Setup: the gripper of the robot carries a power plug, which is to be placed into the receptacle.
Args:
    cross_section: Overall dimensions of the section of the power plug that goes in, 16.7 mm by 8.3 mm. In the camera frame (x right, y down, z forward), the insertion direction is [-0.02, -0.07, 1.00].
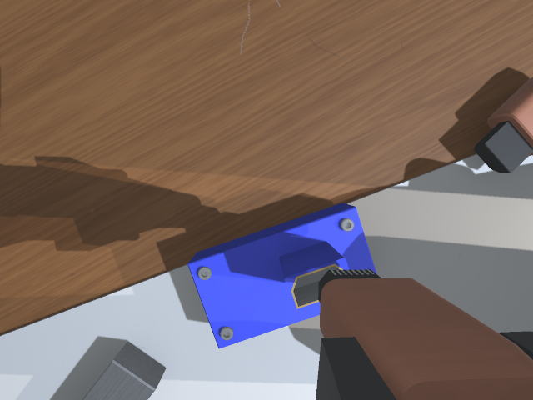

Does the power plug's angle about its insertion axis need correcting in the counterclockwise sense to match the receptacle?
Yes.
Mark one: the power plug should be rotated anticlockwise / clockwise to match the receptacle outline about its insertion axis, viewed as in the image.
anticlockwise
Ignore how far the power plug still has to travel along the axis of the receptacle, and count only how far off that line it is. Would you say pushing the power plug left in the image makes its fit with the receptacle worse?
No
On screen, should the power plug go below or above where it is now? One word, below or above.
below
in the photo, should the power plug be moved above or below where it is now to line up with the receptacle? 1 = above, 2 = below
2
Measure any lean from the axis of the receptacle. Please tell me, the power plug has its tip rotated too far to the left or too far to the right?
Too far to the left.
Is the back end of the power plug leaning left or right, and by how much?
Right, 3°
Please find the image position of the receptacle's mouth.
(320, 284)
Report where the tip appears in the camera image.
(348, 284)
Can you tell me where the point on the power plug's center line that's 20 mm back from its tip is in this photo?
(384, 323)
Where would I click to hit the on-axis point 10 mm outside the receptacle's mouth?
(328, 298)
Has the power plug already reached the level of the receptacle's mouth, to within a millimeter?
No
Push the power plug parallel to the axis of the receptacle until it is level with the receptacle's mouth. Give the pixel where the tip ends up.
(339, 272)
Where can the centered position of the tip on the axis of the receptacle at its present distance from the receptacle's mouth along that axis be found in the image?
(327, 297)
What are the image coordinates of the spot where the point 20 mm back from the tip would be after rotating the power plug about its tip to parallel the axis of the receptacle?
(379, 320)
